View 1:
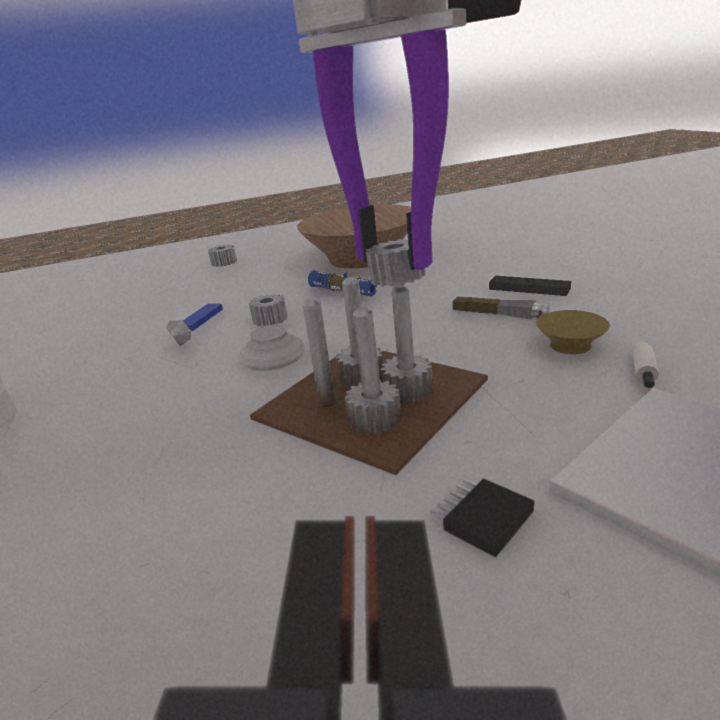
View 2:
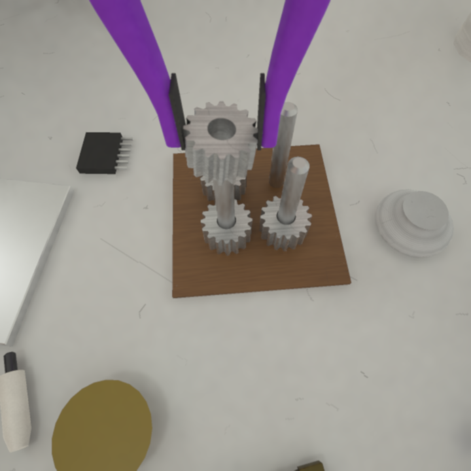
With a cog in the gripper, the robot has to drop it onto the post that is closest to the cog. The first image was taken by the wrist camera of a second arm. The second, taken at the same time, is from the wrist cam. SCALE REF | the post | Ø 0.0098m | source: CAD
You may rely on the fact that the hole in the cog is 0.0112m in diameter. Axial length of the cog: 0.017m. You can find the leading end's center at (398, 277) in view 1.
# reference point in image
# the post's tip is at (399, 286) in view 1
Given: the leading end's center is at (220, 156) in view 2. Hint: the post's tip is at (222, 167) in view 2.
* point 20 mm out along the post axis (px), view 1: (397, 249)
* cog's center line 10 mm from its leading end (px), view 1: (395, 259)
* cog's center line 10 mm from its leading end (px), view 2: (221, 141)
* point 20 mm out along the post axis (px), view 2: (219, 136)
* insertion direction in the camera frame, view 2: [0.00, 0.44, 0.90]
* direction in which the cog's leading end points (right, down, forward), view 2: [-0.09, 0.43, 0.90]
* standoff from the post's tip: 5.4 mm
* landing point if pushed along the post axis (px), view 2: (220, 164)
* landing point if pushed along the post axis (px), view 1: (399, 287)
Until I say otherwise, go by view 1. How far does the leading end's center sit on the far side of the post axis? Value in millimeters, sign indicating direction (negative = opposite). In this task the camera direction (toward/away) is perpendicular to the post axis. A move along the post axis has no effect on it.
-1.9
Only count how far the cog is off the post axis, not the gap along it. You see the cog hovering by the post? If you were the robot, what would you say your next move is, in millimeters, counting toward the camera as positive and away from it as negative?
-1.9 mm
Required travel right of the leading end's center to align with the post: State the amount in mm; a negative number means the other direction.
+0.5
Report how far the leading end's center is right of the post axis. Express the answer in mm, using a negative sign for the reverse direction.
-0.5
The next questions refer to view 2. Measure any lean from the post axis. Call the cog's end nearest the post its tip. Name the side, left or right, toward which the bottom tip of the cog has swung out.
left
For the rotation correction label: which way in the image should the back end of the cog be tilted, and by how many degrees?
Left, 5°
